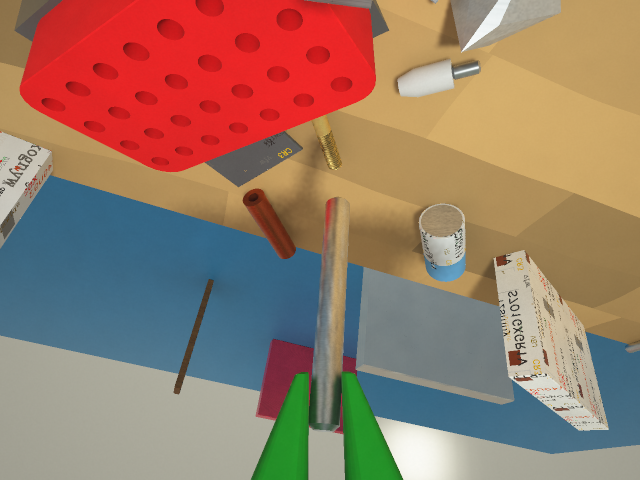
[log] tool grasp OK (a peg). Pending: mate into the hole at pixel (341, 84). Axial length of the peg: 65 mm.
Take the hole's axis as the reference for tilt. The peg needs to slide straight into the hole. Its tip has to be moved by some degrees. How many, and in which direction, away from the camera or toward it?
10 degrees, toward the camera.

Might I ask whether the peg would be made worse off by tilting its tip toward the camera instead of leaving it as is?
No

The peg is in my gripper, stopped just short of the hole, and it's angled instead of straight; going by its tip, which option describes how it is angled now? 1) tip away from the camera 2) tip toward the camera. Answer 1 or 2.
1

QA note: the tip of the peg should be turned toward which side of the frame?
Left

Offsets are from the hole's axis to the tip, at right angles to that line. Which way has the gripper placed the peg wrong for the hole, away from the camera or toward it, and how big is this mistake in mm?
Toward the camera, 7 mm.

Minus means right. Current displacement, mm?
3 mm

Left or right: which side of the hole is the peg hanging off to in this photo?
left

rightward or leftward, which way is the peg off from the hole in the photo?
leftward
